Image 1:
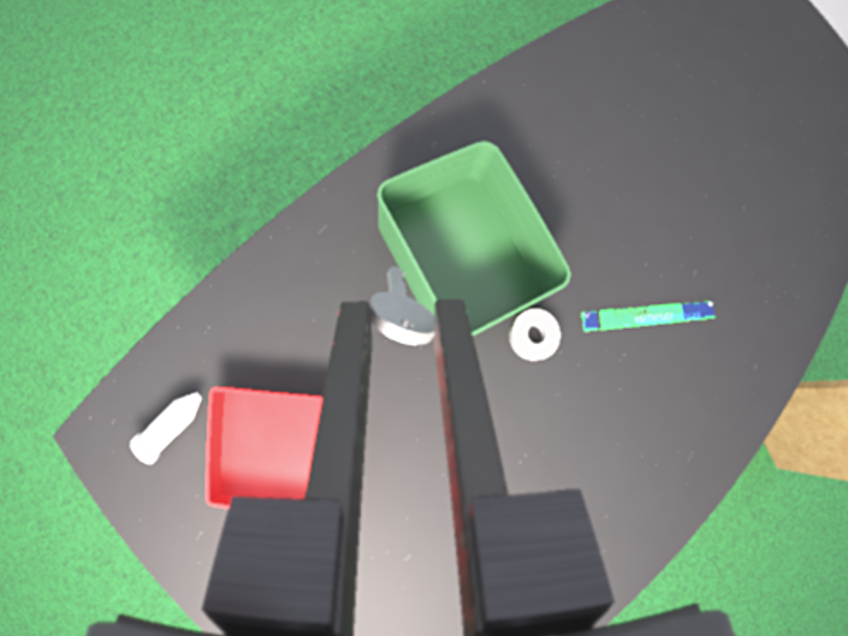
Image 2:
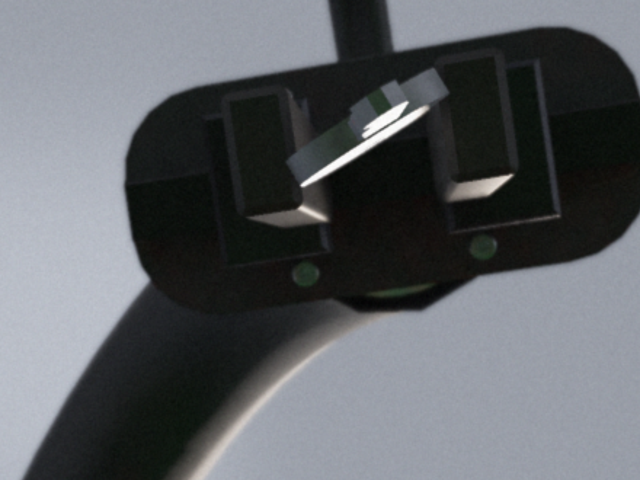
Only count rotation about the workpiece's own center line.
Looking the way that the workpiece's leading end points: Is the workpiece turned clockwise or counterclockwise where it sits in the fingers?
clockwise

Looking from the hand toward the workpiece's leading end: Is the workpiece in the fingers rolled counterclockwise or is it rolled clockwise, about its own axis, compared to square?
clockwise
